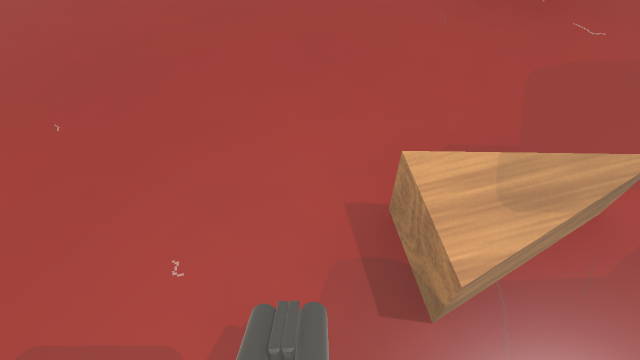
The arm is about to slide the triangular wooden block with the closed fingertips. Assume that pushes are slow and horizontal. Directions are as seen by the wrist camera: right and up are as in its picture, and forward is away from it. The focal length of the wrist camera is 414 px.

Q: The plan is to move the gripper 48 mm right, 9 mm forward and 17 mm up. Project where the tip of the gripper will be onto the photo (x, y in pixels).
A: (474, 259)

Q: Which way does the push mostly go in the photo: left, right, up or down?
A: right

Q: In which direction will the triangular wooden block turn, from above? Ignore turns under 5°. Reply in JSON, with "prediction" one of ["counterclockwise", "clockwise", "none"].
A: {"prediction": "counterclockwise"}

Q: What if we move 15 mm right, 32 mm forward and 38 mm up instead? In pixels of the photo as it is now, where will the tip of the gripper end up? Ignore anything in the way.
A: (343, 179)

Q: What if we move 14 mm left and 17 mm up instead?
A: (231, 264)

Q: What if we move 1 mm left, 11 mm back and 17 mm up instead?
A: (281, 277)
